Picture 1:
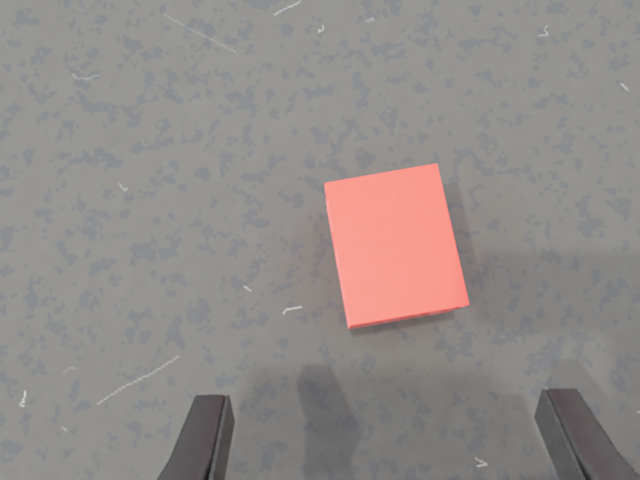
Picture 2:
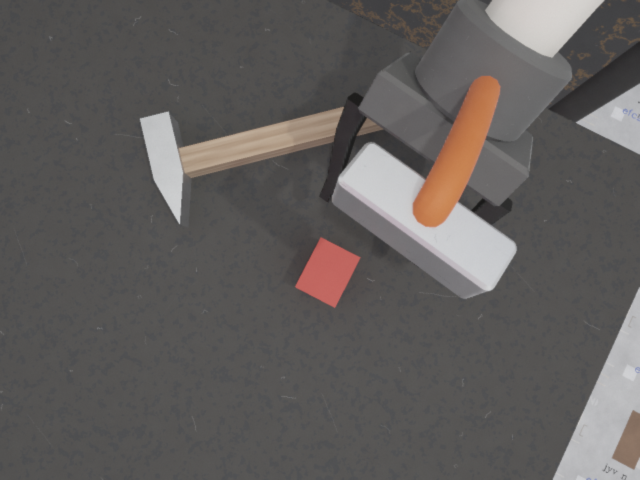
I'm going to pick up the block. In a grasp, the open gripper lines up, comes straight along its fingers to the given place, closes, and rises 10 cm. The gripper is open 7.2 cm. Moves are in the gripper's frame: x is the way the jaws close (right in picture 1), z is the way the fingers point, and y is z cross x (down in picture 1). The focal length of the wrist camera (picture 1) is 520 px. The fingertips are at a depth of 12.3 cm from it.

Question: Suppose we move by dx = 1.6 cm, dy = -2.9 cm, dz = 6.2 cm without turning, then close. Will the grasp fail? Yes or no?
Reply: No

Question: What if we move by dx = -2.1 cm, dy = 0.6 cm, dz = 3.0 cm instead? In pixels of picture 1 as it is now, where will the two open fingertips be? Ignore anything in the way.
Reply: [181, 338] and [426, 333]
